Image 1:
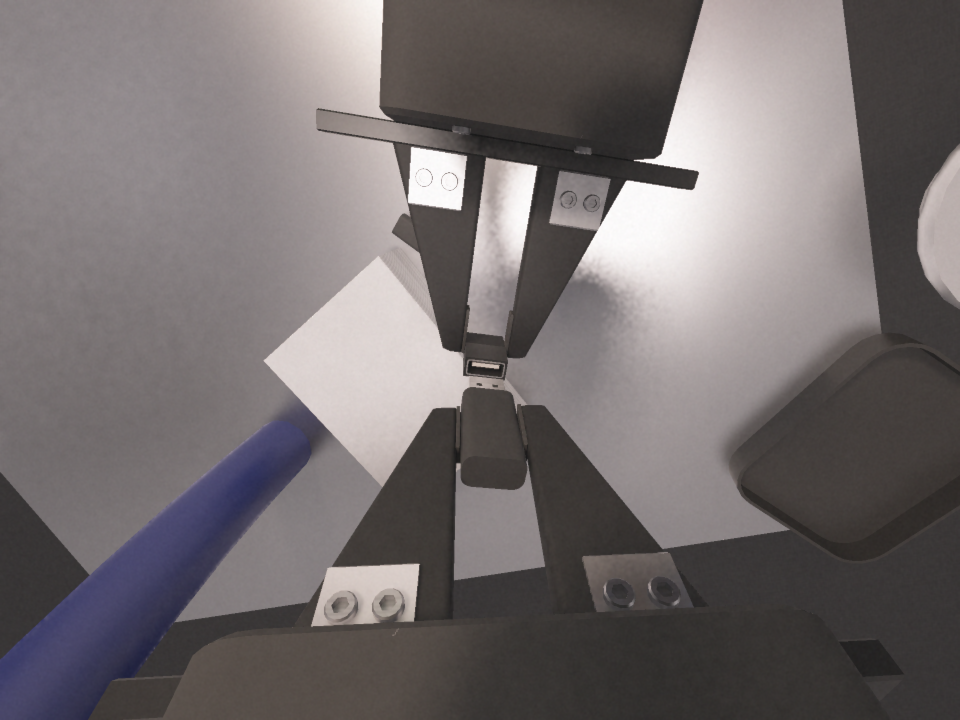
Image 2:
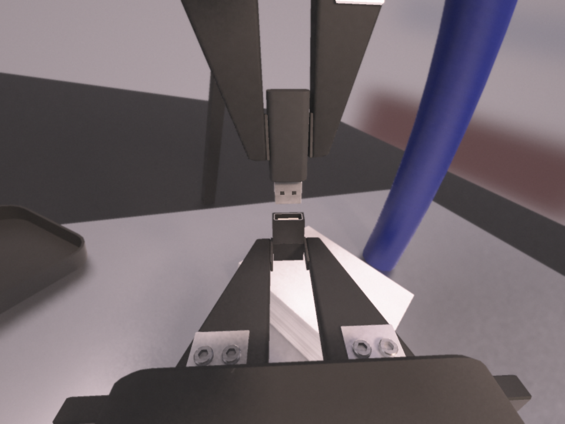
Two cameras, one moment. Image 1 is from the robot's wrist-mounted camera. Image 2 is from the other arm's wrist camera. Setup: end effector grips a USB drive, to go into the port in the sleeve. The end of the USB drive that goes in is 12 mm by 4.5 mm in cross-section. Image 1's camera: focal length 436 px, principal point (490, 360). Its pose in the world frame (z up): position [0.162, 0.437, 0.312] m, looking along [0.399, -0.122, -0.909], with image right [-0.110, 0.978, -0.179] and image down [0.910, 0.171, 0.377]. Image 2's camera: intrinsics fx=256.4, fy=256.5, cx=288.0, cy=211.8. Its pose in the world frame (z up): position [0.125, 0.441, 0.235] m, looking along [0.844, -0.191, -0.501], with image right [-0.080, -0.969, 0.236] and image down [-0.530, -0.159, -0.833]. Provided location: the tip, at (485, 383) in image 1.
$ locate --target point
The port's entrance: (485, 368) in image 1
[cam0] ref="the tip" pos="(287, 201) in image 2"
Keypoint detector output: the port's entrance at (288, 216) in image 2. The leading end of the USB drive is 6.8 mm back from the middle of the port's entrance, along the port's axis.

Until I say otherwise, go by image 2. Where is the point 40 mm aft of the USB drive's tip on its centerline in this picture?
(287, 110)
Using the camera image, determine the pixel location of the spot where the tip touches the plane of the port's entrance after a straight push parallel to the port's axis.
(287, 214)
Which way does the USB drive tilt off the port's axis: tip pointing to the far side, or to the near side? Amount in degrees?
0°
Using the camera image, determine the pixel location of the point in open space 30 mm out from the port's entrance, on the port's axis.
(288, 154)
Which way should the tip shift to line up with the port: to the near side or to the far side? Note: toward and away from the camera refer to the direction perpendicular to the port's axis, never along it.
near side
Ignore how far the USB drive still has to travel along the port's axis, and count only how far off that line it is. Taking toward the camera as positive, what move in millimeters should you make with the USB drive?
2.2 mm
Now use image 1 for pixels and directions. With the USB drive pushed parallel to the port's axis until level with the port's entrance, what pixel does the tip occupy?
(484, 374)
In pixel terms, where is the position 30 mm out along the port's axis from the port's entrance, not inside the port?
(489, 413)
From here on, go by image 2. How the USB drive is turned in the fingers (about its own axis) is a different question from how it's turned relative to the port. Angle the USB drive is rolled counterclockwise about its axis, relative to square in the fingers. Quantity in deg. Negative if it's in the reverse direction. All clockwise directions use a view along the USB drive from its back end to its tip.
-9
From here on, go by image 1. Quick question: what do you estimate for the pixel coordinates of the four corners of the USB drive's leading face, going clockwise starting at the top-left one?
(469, 375), (503, 379), (501, 390), (467, 387)
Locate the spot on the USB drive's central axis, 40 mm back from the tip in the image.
(492, 455)
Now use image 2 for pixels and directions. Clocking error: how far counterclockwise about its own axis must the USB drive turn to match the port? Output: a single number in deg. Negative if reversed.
0
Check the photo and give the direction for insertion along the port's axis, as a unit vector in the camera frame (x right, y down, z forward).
[0.00, 0.86, 0.52]
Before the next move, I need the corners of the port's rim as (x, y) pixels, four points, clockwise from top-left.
(274, 214), (301, 213), (302, 219), (274, 219)
